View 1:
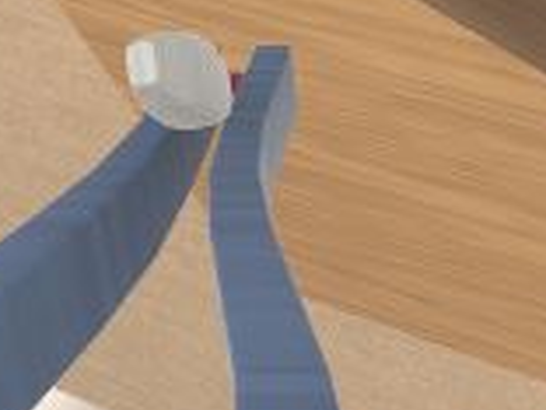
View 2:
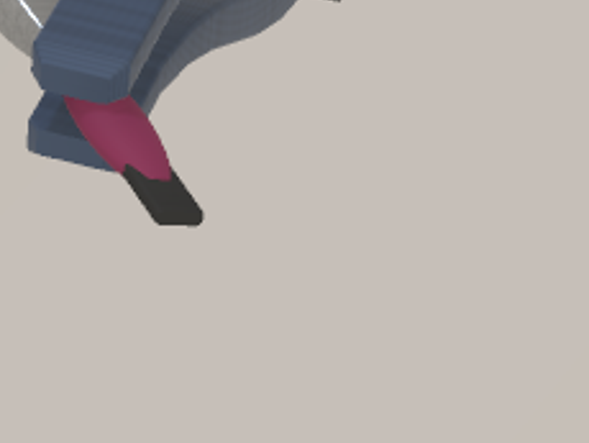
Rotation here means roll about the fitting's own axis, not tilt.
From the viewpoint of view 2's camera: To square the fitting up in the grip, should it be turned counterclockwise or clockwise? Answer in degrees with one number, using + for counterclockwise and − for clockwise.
13
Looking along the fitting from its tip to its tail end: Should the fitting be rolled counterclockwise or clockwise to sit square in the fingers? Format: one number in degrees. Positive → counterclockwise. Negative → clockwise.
13
